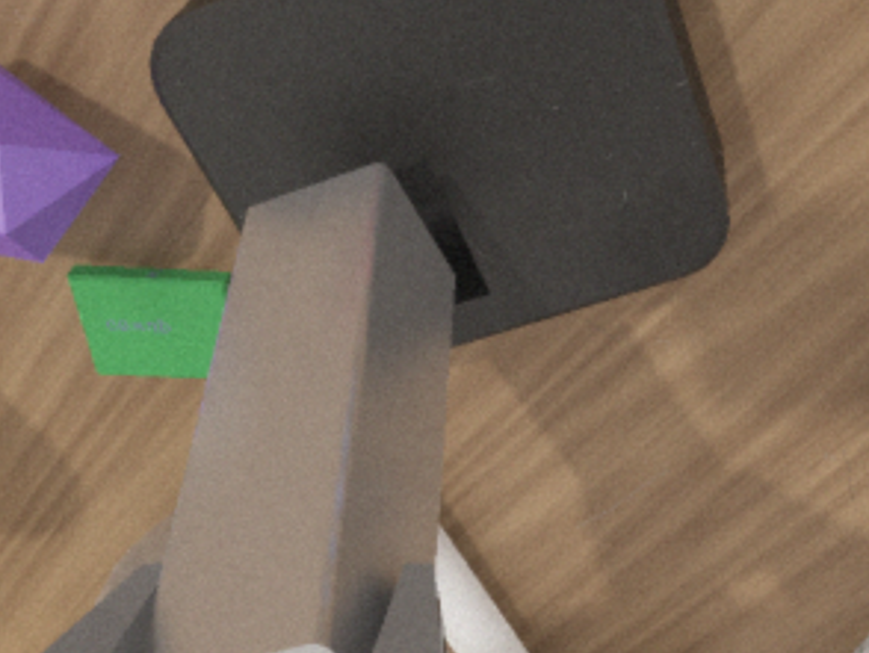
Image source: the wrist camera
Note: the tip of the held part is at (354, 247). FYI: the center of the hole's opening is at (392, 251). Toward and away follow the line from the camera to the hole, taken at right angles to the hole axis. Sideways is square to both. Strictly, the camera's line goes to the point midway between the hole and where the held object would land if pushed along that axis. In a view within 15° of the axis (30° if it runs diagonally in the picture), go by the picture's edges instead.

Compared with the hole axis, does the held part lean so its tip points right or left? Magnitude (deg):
left, 8°

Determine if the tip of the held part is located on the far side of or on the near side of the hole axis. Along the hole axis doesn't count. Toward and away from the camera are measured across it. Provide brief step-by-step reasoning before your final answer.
Tip at (354, 247), hole at (392, 251)
Gap along the axis ≈ 12.1 mm
Pushed straight in, it lands at (371, 206)
Its miss has a component of 31.9 px to the near side
Scale that way ≈ 6.4 px/mm
Offset = 31.9 / 6.4 = 5.0 mm
Answer: near side

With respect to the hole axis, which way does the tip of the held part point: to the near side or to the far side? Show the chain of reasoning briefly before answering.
Tip at (354, 247)
50 mm back along its center line: (310, 546)
If it were straight, that would be at (258, 478)
The difference has a component of 52.2 px to the far side
At about 7.31 px/mm, that's 52.2 / 7.31 = 7.1 mm
Its tail end leans asin(7.1 / 50) = 8° that way, so its tip points to the near side
Answer: near side

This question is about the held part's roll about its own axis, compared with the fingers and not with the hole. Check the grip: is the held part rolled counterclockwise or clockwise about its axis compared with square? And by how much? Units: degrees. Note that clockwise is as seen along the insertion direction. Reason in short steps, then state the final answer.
Across its tip, its midline runs from (286, 270) to (423, 224)
Square in the fingers, that would run from (276, 250) to (431, 244)
So it's rolled about 19° counterclockwise
Answer: counterclockwise, 19°

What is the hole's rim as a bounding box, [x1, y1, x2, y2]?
[288, 159, 490, 334]

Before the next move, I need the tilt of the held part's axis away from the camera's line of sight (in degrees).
38°

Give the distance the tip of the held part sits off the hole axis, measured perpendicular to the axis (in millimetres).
6.9 mm
